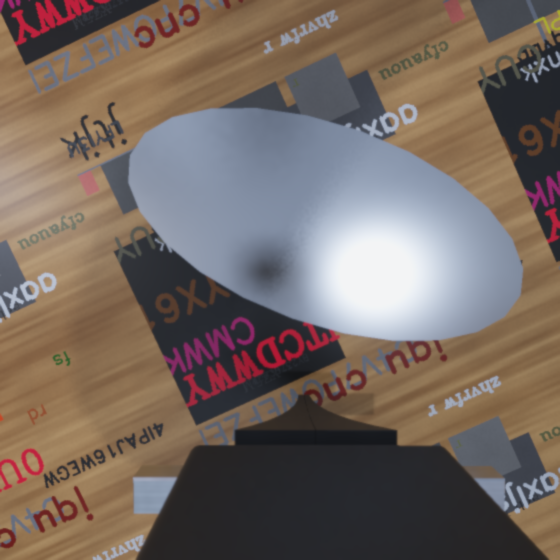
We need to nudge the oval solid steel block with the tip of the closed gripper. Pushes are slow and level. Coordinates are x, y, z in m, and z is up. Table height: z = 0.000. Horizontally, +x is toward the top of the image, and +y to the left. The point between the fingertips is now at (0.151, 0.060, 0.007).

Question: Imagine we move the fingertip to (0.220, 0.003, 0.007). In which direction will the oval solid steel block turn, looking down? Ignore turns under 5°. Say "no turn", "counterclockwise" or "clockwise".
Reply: counterclockwise
